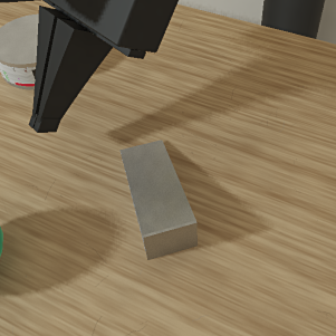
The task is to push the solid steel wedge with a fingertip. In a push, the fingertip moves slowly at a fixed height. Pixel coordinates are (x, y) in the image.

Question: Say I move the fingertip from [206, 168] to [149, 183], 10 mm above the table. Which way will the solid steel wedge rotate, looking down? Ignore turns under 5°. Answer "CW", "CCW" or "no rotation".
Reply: CCW

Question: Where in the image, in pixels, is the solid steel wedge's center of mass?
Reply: [159, 202]

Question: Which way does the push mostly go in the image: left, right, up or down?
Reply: left
